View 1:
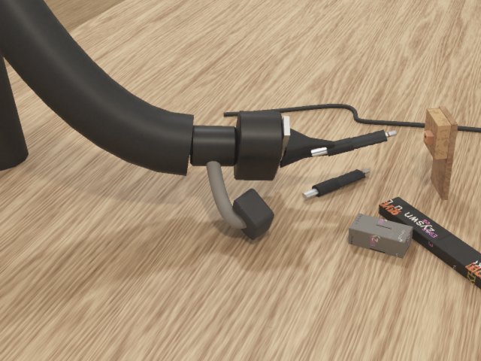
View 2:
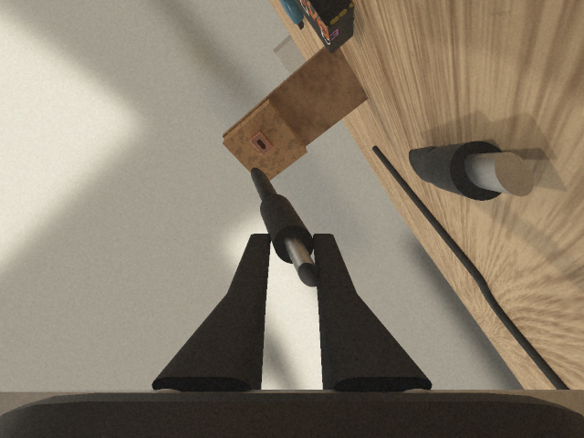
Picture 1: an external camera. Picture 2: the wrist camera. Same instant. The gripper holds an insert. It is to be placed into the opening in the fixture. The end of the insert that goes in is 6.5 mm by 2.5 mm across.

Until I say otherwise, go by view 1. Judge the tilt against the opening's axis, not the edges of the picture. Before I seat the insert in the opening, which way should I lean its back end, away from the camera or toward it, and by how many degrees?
Toward the camera, by 7 degrees.
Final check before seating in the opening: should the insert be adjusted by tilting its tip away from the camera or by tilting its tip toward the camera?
It should be adjusted by tilting its tip 7° away from the camera.
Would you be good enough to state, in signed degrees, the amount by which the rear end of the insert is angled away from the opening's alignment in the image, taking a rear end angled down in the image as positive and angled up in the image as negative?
+10°
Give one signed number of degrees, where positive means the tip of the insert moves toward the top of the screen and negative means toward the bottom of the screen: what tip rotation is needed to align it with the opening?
-10
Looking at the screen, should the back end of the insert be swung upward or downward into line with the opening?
upward
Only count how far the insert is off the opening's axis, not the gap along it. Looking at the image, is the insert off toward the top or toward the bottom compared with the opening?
It's off toward the top of the image.
